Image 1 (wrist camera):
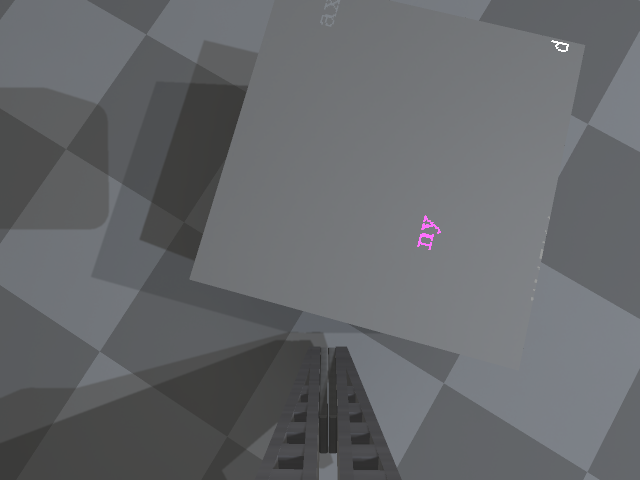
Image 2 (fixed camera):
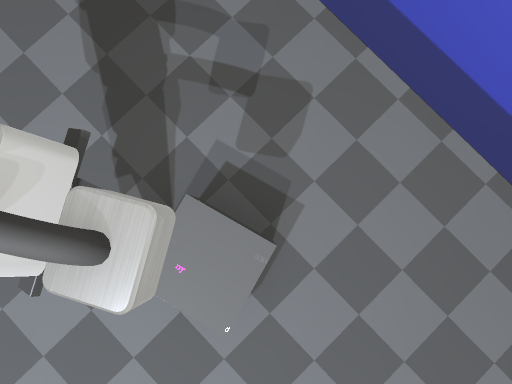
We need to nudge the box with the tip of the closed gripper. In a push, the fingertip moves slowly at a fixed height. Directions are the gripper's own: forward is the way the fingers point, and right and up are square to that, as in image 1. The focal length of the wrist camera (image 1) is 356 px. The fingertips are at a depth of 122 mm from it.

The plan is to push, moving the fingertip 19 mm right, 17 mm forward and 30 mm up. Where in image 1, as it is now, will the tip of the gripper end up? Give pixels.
(383, 263)

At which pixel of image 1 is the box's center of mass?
(376, 188)

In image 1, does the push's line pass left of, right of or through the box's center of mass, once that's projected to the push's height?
Right of it

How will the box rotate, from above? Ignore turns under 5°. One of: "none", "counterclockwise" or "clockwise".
counterclockwise
